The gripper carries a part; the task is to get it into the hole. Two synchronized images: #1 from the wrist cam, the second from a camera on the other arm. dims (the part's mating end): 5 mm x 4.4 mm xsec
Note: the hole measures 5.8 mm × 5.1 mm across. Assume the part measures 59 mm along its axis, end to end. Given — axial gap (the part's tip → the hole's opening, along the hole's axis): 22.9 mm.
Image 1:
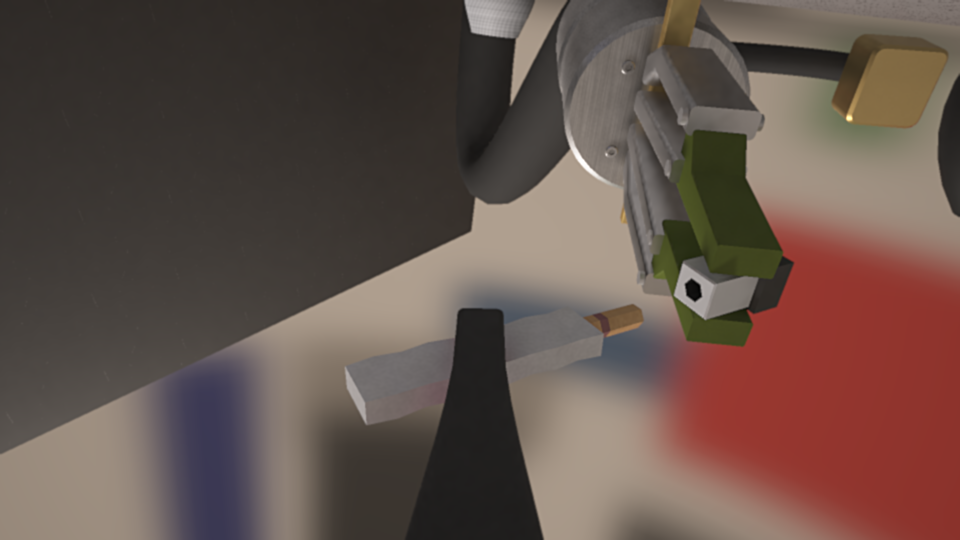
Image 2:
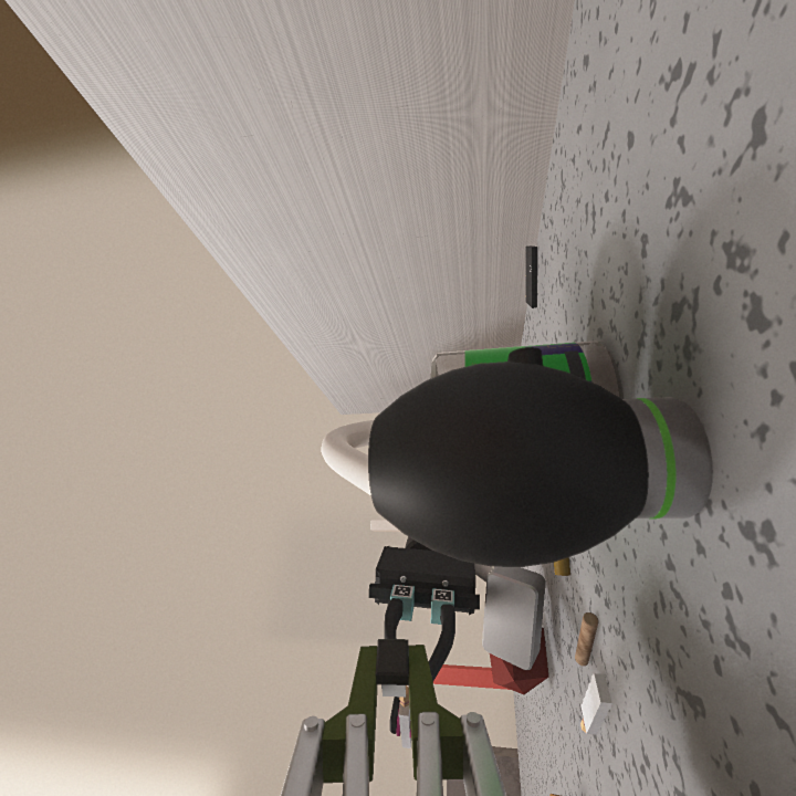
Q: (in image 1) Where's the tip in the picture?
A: [636, 315]
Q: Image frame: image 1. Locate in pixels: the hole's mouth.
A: [693, 290]
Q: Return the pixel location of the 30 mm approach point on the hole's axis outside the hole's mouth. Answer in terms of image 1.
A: [587, 319]
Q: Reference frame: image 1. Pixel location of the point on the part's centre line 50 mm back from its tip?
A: [409, 379]
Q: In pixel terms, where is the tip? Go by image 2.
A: [404, 689]
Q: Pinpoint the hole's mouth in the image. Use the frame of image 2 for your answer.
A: [394, 682]
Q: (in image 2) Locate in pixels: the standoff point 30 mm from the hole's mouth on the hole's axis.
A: [397, 711]
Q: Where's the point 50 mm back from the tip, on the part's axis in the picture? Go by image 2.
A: [407, 729]
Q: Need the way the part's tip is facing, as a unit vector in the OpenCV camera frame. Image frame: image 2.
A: [-0.04, -0.83, -0.55]
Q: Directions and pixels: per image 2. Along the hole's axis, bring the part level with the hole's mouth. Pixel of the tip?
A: [402, 667]
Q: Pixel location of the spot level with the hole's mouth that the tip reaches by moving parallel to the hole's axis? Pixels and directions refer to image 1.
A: [717, 292]
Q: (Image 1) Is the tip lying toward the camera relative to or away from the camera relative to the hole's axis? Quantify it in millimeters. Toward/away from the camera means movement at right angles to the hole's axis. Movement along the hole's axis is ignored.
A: toward, 6.8 mm
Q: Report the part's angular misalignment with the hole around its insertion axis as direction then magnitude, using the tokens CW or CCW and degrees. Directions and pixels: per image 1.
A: CCW 6
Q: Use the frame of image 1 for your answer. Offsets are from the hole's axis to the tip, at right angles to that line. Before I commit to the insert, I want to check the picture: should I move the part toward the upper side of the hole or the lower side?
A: Move it toward the upper side in the picture.
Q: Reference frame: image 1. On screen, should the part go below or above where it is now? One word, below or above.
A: above
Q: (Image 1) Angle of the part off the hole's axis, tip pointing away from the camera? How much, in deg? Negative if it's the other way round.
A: 1
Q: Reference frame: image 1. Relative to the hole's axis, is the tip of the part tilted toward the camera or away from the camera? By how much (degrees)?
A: away, 1°
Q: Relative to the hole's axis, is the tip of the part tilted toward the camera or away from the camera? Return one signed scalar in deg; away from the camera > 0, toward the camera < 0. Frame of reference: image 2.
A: 0
